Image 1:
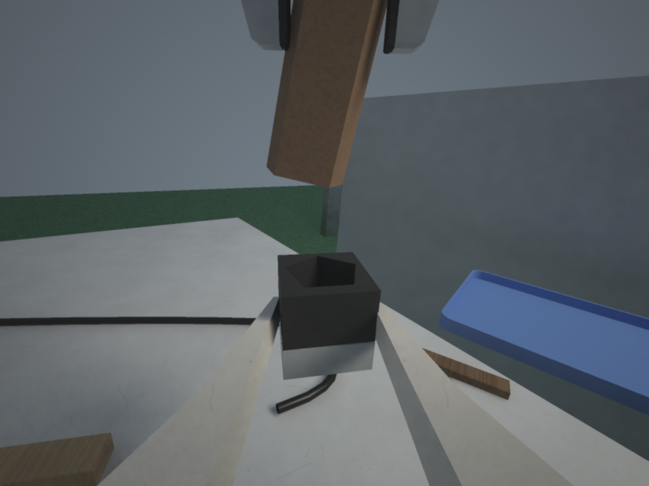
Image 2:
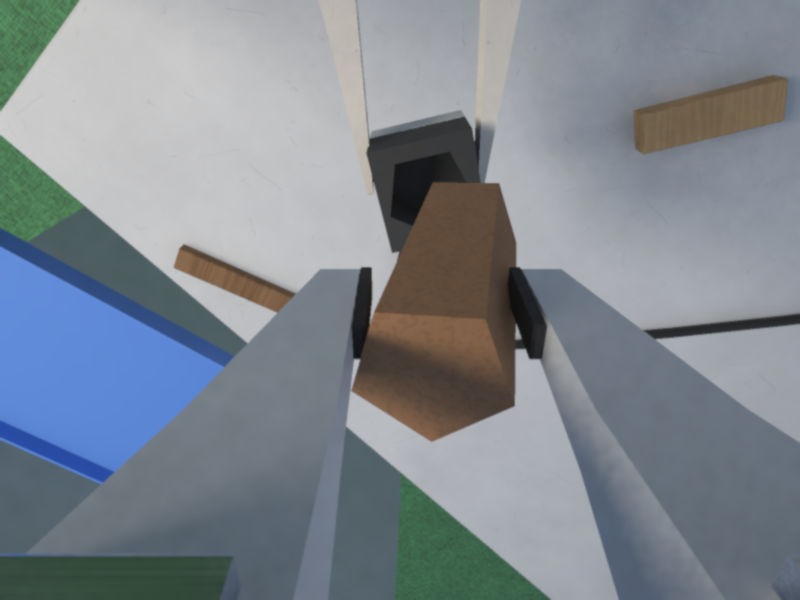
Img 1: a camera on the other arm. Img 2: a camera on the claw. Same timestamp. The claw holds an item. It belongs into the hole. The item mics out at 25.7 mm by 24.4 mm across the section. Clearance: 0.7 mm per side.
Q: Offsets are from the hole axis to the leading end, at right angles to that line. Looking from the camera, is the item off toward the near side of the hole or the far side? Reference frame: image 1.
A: Near side
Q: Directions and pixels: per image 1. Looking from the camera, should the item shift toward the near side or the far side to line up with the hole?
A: Far side
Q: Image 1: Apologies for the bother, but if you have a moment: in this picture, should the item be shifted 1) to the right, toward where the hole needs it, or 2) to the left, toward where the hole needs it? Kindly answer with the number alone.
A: 1
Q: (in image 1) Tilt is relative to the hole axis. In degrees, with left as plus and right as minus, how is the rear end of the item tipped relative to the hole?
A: -11°
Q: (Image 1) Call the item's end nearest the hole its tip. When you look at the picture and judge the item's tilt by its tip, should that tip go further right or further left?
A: The tip should go further right.
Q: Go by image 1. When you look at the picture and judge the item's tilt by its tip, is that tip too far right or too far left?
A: The tip is too far left.
